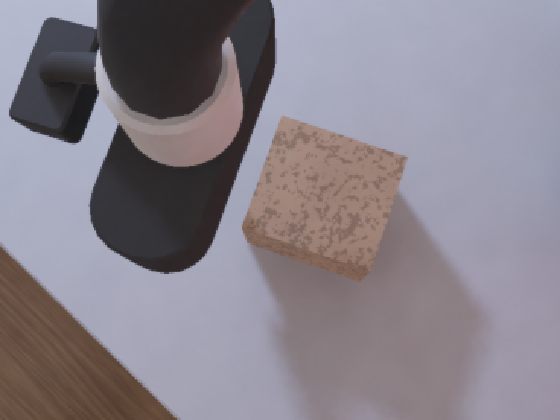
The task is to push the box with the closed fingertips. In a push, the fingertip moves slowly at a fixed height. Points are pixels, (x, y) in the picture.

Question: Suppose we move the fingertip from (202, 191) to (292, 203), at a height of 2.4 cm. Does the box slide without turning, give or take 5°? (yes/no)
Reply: yes
